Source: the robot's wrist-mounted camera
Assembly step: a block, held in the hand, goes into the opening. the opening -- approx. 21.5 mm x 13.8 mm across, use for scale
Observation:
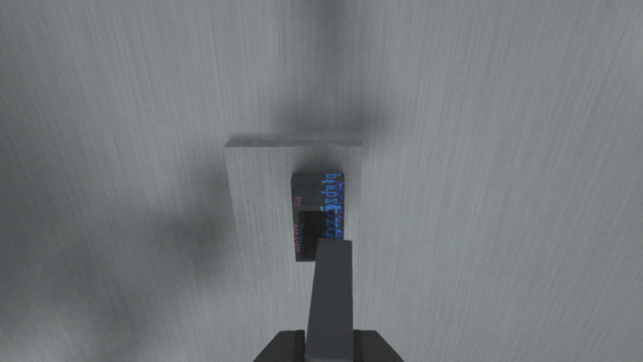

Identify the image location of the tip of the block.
[333, 259]
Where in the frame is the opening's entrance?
[317, 235]
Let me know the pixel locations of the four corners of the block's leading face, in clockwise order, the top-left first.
[318, 236], [352, 239], [347, 280], [315, 277]
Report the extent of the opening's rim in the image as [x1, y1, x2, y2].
[297, 210, 335, 258]
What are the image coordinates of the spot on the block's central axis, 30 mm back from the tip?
[329, 334]
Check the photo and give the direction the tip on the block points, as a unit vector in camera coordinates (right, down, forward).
[0.07, -0.51, 0.86]
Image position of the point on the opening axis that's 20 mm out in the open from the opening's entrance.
[315, 273]
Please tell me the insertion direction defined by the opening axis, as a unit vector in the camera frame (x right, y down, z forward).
[0.02, -0.45, 0.89]
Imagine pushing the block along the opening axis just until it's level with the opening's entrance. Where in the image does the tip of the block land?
[333, 247]
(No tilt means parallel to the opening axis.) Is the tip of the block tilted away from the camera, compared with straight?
No
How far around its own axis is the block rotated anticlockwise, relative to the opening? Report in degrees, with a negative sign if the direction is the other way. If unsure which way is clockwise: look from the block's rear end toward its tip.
-4
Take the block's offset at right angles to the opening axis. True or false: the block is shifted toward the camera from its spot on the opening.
False
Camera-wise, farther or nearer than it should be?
Farther
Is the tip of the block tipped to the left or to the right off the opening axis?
Right
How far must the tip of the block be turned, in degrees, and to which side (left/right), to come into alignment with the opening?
3 degrees, left
